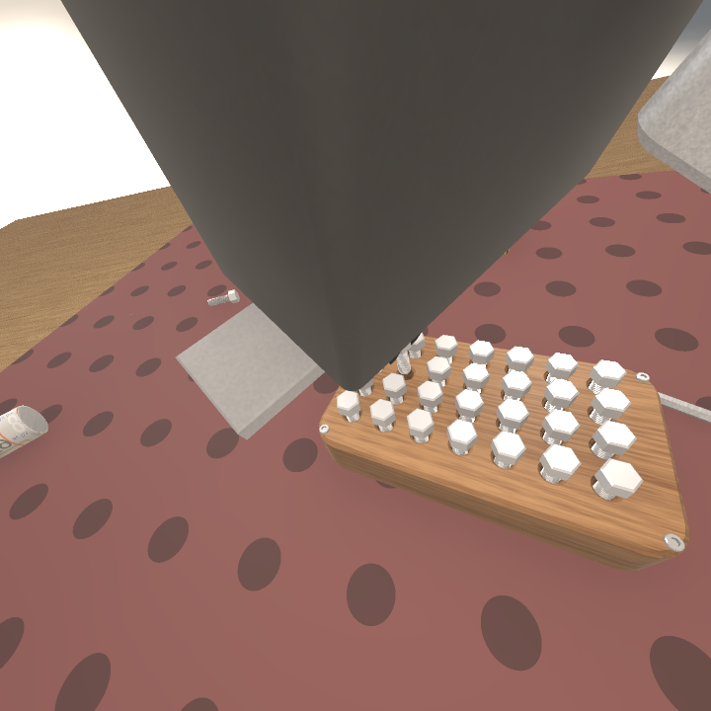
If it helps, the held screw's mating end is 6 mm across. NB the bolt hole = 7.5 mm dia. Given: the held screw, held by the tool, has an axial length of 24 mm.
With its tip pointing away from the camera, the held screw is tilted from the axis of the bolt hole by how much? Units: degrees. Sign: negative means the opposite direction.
3

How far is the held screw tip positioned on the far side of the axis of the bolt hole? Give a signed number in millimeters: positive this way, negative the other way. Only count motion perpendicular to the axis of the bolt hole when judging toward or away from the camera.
1.7

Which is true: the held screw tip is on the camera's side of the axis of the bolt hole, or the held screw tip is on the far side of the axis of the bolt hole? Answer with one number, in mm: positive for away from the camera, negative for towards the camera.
1.7

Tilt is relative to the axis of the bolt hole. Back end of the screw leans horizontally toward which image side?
Left
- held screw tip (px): [404, 369]
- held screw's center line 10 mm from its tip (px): [402, 356]
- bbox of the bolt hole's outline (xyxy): [398, 367, 413, 378]

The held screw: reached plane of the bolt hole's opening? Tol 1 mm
yes
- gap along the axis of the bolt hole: 0.4 mm
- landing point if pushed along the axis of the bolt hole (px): [404, 370]
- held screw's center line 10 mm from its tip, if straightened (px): [403, 355]
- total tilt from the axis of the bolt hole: 5°
